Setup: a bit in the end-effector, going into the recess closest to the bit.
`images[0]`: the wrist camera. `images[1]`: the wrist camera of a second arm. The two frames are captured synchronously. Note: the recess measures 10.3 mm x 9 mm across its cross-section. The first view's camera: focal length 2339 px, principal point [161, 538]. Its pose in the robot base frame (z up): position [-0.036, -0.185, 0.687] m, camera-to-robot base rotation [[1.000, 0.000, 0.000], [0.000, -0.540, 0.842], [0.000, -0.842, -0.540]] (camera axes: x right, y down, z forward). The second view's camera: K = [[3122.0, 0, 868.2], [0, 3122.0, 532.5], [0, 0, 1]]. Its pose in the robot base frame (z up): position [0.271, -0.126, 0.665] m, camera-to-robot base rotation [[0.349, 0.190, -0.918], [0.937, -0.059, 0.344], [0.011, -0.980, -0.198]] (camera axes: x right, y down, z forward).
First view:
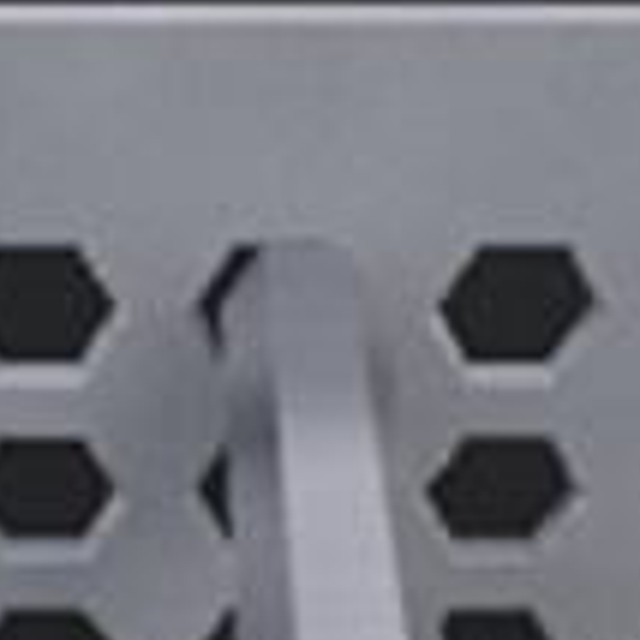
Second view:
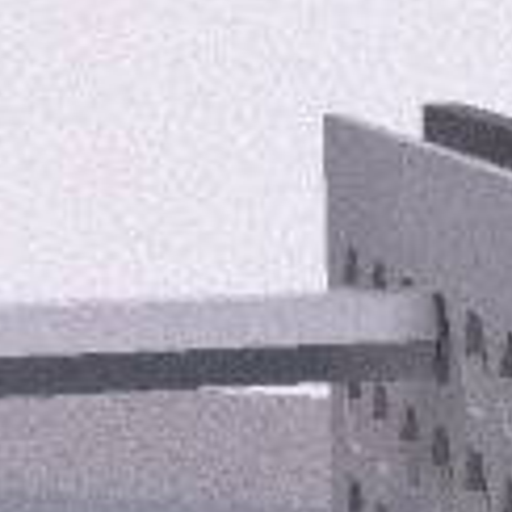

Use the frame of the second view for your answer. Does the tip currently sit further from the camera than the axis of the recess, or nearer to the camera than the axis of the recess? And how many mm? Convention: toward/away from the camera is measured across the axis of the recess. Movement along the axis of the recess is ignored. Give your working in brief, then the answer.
The second view: tip at [432, 333], recess at [439, 342]
The first view: tip at [302, 304], recess at [276, 314]
Let g be the gap along the axis, d the offset away from the second view's camera, and s the offset downward in the second view
s ≈ -1.0 mm
In the second view it looks 0.6 mm out along the axis: 0.98 g + 0.22 d = 0.6
In the first view it looks 1.6 mm across the axis (right is positive): -1.0 d + 0.03 s = 1.6
Solving: g = 1.0 mm, d = -1.6 mm
Answer: nearer, 1.6 mm

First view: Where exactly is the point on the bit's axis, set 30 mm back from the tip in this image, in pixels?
[333, 582]

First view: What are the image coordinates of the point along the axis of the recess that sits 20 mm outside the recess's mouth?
[292, 486]

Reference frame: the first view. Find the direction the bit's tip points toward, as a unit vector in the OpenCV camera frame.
[0.00, -0.54, 0.84]

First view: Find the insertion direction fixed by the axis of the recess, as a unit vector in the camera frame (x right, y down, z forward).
[0.00, -0.54, 0.84]

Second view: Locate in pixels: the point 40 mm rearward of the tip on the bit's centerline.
[9, 349]

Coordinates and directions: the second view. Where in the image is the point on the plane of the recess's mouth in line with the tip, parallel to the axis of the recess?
[442, 332]

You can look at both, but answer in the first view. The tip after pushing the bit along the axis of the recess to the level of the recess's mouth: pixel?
[301, 297]

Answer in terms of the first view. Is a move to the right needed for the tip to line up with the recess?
no

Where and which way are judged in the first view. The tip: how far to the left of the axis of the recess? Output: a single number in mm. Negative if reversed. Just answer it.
-1.6
